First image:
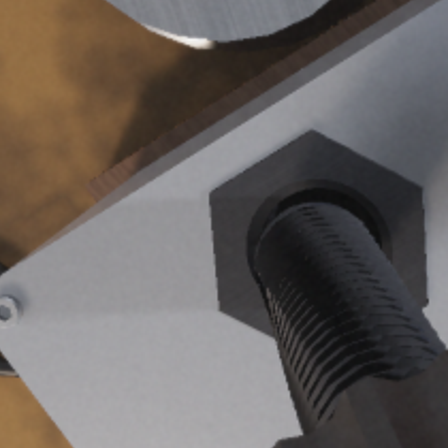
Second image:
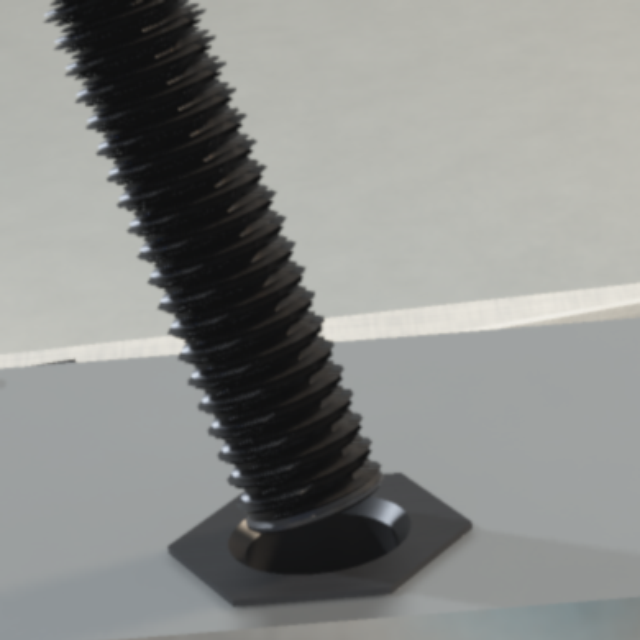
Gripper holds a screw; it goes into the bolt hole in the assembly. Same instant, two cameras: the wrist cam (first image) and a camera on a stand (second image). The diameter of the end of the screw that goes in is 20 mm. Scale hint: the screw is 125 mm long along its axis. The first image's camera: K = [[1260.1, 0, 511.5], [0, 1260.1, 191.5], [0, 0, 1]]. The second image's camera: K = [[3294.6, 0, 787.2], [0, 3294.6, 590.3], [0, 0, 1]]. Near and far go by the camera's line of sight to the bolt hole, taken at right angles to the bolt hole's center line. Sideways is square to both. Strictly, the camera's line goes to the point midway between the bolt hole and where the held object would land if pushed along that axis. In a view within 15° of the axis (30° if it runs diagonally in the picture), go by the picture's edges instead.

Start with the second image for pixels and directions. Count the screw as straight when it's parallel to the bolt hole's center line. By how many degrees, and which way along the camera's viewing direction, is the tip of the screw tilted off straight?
11° toward the camera
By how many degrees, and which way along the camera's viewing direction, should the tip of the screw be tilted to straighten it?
11° away from the camera
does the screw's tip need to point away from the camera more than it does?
yes
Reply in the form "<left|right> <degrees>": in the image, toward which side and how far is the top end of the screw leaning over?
left 13
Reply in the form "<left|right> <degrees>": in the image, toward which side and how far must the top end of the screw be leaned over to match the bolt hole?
right 13
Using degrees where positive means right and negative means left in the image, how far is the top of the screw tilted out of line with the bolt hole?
-13°
